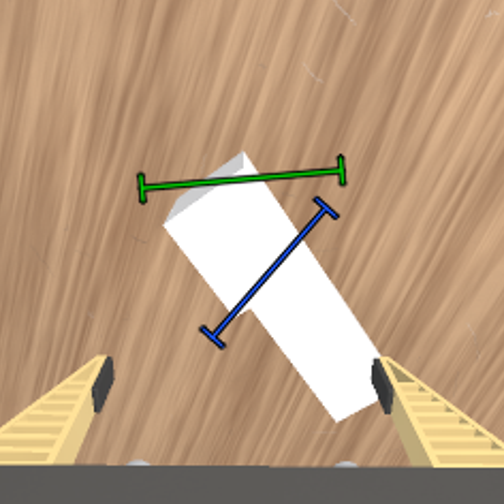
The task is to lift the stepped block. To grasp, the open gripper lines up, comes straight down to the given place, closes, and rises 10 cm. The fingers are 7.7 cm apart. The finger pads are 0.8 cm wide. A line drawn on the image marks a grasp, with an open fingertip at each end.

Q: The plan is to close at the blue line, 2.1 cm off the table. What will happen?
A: It slips out as the fingers close.
